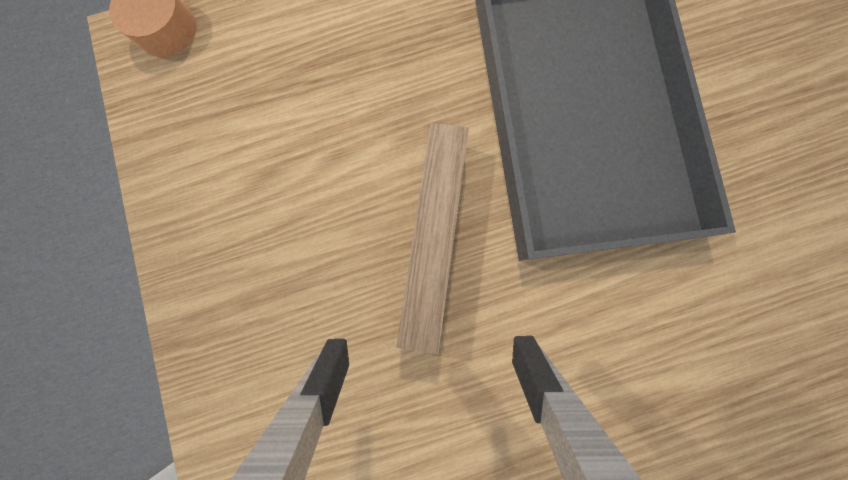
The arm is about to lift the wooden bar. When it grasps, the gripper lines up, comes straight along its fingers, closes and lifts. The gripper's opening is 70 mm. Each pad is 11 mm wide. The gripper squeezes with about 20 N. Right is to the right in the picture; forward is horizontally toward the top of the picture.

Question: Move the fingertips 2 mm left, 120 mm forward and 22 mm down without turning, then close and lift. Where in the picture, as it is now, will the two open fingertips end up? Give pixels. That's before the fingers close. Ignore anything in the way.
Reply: (361, 116) and (489, 113)

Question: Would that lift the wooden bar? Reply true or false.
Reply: false

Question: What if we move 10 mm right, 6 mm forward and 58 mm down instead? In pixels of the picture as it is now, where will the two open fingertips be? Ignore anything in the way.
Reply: (388, 320) and (502, 318)

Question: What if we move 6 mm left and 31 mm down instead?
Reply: (352, 339) and (485, 337)

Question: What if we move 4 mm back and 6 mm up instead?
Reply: (345, 365) and (517, 362)

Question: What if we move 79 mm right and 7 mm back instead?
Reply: (534, 369) and (703, 367)

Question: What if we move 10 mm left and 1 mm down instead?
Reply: (325, 350) and (487, 348)

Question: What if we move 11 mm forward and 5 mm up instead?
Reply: (345, 327) and (515, 324)

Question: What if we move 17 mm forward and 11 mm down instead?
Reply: (355, 310) and (504, 307)
